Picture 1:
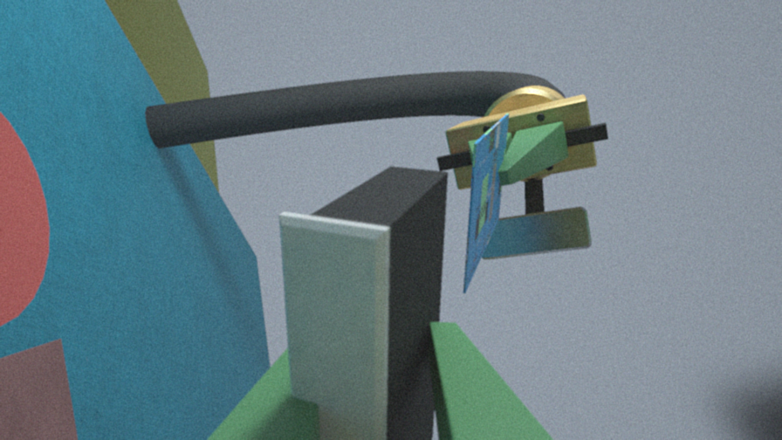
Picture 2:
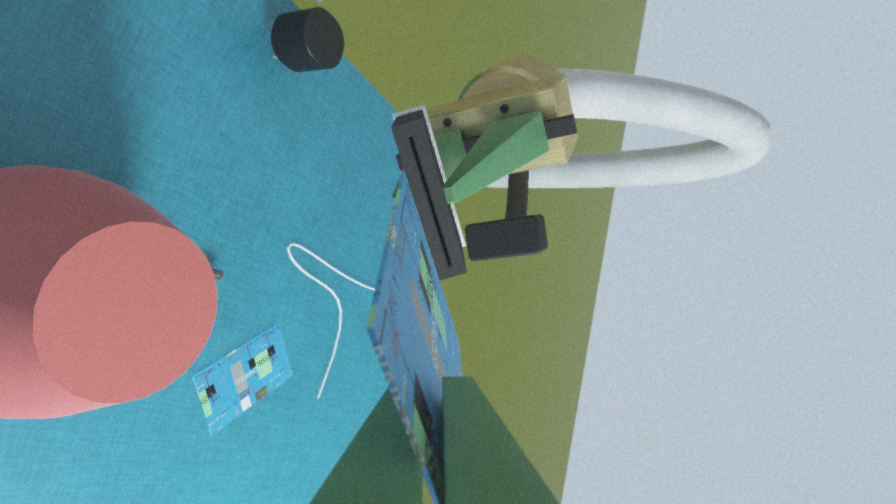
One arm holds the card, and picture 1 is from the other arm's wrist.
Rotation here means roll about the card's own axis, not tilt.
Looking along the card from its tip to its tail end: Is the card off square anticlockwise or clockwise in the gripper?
Clockwise

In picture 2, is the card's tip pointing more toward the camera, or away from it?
Away

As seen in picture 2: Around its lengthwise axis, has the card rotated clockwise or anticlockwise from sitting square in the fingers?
Anticlockwise

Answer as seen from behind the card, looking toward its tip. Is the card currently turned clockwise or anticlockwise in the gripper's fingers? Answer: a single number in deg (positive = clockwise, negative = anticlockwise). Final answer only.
-16.3
